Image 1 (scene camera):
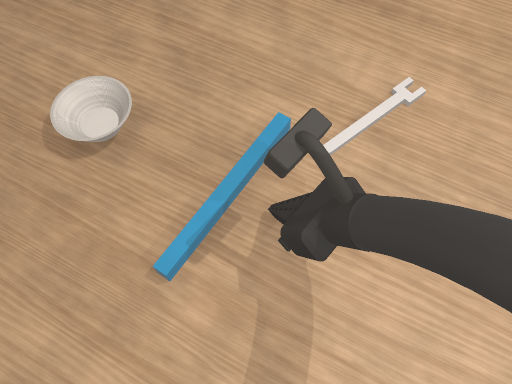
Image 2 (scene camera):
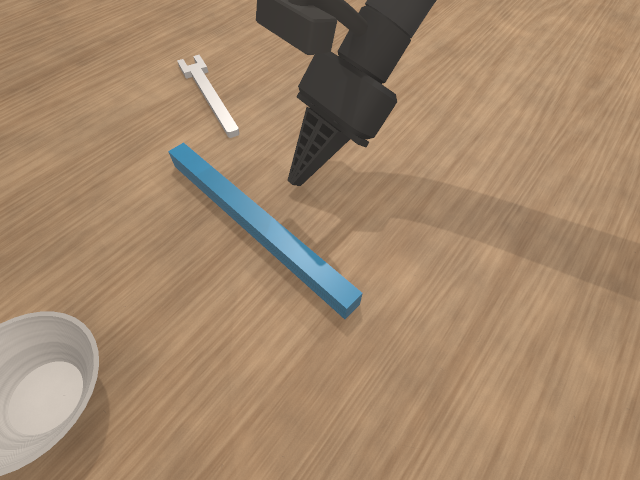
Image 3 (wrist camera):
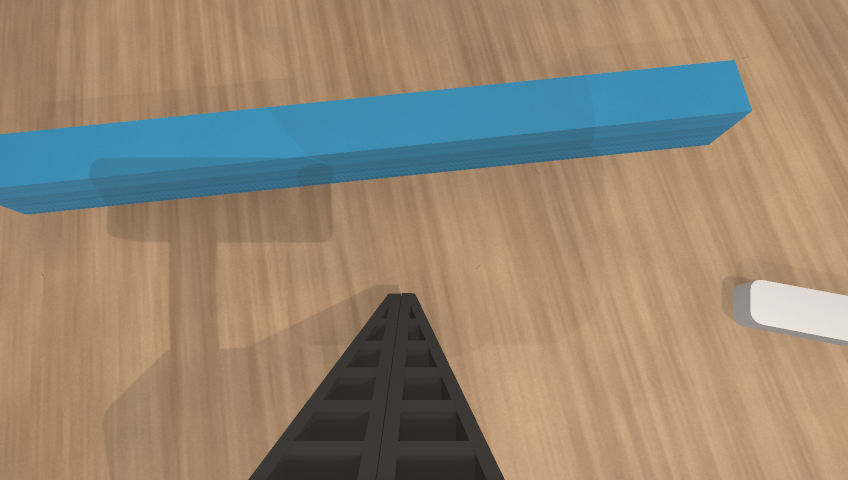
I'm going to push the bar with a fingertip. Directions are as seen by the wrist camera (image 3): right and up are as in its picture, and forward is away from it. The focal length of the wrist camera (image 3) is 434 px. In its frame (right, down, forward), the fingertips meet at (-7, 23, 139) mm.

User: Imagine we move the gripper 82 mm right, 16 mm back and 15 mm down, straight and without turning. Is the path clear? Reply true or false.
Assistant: true
